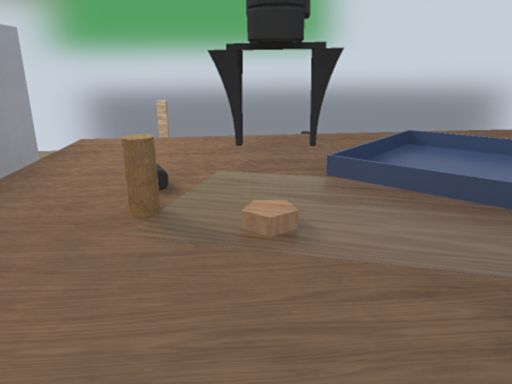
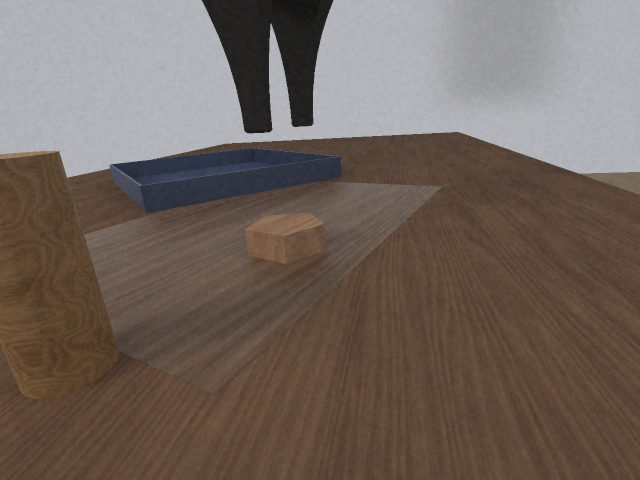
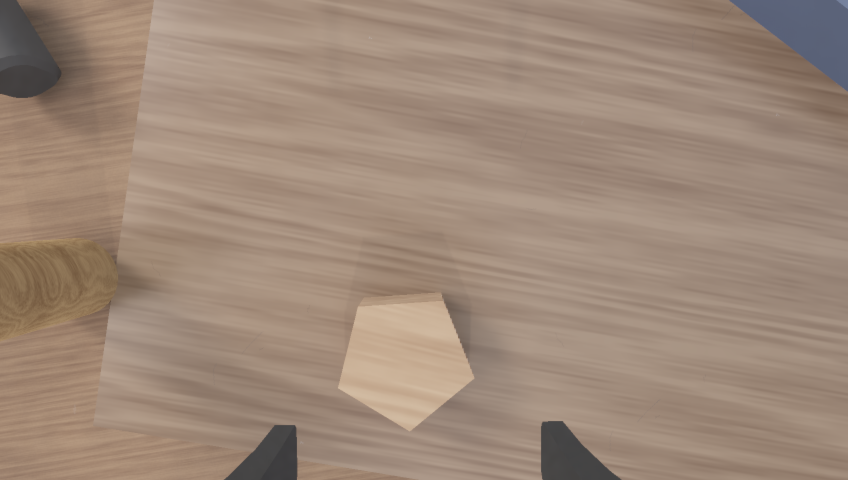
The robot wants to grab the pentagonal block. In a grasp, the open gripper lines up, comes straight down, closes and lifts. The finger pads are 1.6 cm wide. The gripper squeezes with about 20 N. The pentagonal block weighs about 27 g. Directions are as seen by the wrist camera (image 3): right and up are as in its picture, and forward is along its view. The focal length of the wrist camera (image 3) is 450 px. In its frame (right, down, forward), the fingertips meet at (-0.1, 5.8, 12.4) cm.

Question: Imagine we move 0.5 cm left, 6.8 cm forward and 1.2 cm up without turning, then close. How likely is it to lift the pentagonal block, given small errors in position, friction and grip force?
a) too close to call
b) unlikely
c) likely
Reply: a

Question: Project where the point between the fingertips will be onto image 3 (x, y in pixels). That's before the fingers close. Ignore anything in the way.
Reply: (409, 348)

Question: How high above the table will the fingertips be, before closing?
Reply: 1.9 cm

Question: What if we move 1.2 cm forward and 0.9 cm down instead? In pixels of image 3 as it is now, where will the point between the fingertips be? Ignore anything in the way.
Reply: (419, 459)
